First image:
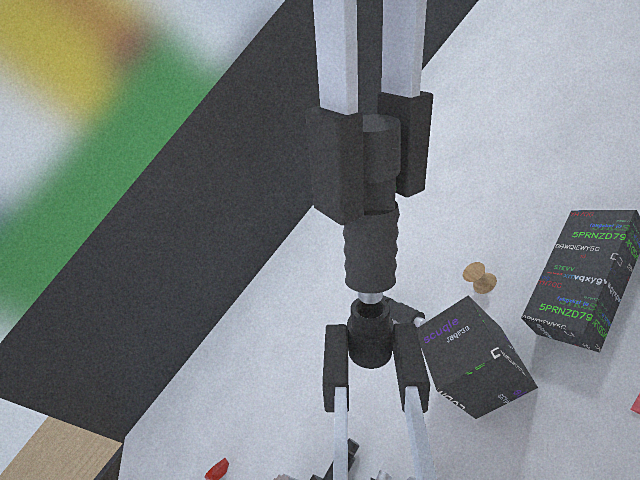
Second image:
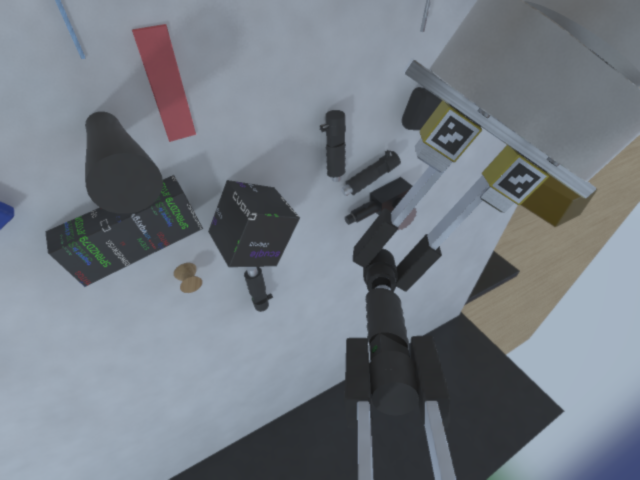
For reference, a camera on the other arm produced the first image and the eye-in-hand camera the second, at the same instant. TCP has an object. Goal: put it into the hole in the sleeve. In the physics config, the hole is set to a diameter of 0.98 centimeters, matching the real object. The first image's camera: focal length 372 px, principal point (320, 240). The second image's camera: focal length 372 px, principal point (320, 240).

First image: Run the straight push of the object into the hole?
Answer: Yes. It's lined up and straight, so push it straight in.
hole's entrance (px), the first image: (370, 307)
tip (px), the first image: (370, 295)
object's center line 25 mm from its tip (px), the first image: (370, 238)
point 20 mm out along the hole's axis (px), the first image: (370, 265)
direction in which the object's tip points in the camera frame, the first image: [0.07, 0.83, 0.55]
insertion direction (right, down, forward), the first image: [0.07, 0.83, 0.55]
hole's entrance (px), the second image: (381, 285)
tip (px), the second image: (382, 292)
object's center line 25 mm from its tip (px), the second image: (386, 326)
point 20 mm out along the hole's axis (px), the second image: (384, 310)
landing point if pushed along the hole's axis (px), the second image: (381, 285)
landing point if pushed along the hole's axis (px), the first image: (370, 307)
